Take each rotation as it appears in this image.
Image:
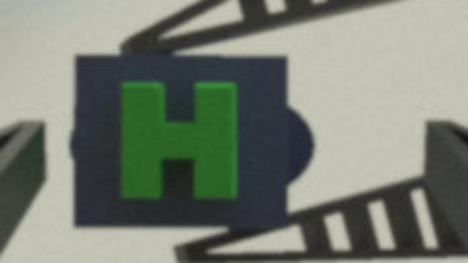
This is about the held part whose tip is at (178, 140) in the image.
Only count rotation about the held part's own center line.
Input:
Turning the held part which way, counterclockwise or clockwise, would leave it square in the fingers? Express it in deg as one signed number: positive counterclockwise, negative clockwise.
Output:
+15.4
